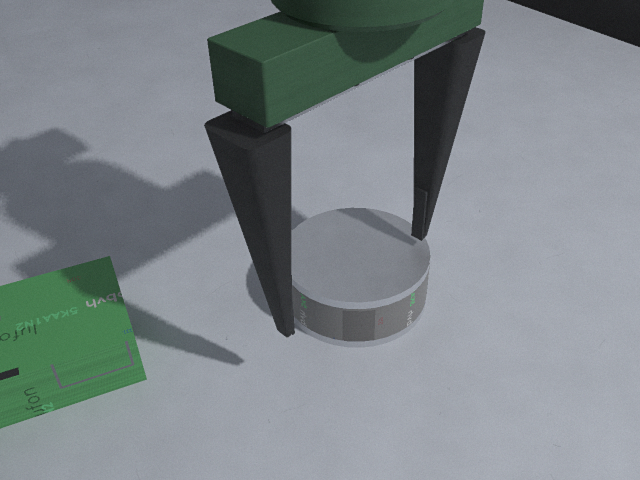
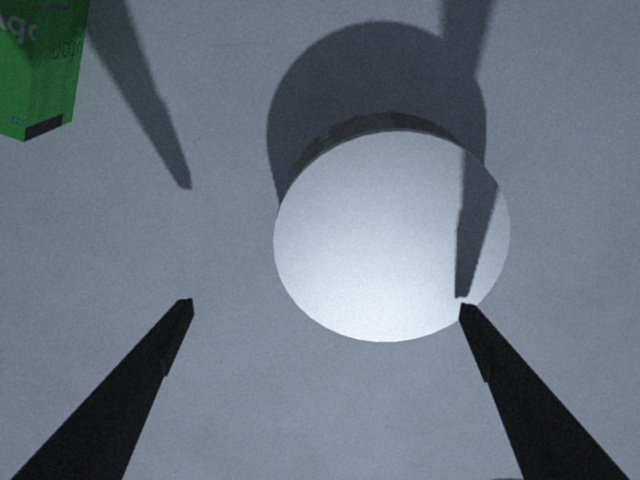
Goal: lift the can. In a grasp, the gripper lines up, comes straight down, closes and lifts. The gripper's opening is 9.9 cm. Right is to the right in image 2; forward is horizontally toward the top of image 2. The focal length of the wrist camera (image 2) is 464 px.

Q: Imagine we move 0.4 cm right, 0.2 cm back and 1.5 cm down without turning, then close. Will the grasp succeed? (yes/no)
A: no
